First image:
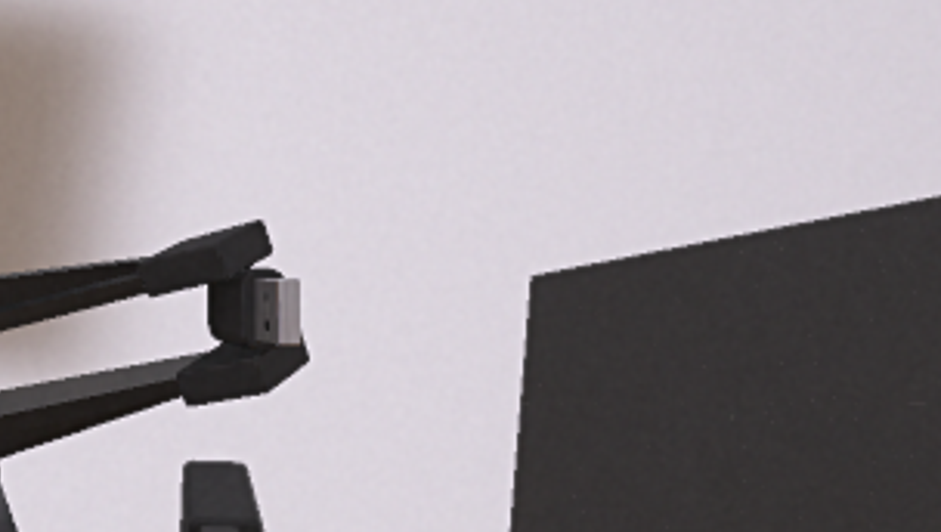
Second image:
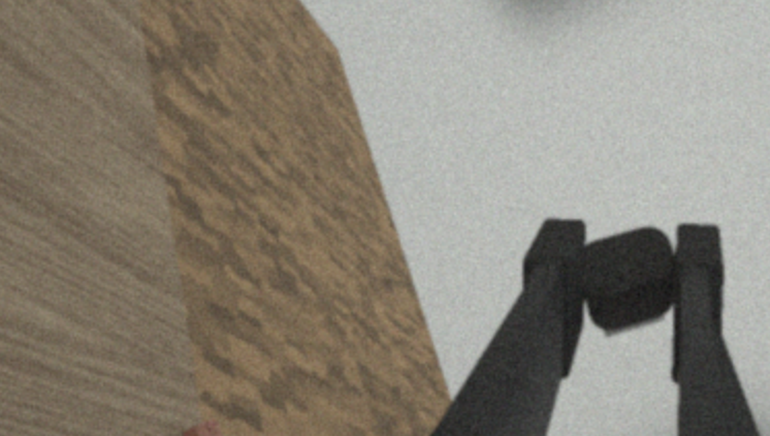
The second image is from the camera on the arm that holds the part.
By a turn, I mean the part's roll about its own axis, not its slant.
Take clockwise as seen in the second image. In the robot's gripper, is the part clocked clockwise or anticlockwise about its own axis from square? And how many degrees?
anticlockwise, 18.8 deg
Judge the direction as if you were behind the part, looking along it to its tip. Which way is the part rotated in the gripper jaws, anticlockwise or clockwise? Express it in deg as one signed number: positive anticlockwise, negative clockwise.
18.8
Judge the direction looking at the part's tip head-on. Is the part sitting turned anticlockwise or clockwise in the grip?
clockwise
